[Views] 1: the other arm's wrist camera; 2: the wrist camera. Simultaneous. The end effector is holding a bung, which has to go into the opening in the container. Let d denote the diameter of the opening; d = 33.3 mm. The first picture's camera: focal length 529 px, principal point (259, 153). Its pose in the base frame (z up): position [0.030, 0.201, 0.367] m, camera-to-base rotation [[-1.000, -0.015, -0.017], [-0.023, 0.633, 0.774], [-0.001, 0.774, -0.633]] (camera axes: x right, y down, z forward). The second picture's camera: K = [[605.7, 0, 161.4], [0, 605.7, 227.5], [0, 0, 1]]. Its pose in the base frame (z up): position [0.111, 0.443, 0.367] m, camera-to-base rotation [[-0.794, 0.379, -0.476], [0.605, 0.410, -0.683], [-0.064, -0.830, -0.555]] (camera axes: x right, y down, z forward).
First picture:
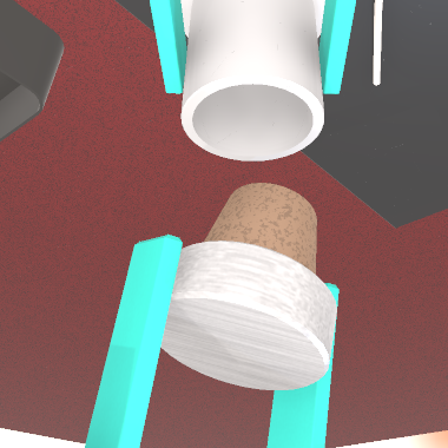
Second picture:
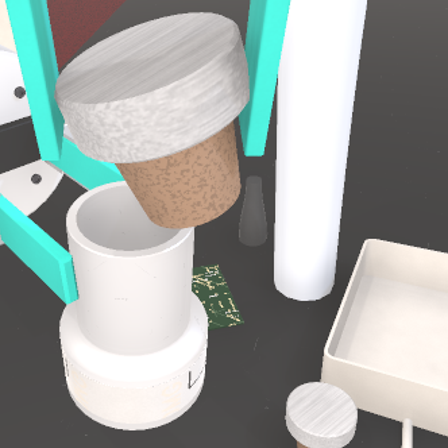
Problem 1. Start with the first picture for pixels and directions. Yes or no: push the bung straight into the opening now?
No. Tilt the bung's rear end 14° to the right and 12° further from the camera, pivoting on its leading end. Move the bung 5.1 mm to the left and 21.8 mm nearer to the camera. Then push it straight in.
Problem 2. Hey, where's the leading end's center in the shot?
(271, 214)
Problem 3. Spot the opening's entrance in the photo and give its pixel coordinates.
(252, 123)
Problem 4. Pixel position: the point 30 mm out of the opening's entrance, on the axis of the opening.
(252, 222)
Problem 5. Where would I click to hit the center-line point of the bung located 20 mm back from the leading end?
(255, 271)
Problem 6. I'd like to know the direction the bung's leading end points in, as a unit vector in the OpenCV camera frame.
[0.23, -0.68, 0.69]
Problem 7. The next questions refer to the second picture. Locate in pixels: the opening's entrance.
(130, 215)
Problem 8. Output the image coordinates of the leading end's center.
(192, 196)
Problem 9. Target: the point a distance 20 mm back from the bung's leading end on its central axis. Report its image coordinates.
(170, 134)
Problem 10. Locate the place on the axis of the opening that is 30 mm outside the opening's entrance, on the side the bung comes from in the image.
(127, 128)
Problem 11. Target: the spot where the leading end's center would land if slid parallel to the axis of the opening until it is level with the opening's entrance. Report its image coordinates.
(190, 244)
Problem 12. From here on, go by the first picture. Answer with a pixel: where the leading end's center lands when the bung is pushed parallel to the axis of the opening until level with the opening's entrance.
(270, 165)
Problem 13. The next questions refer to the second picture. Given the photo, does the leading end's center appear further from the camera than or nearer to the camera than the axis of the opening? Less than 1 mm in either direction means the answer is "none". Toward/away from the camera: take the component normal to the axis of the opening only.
nearer
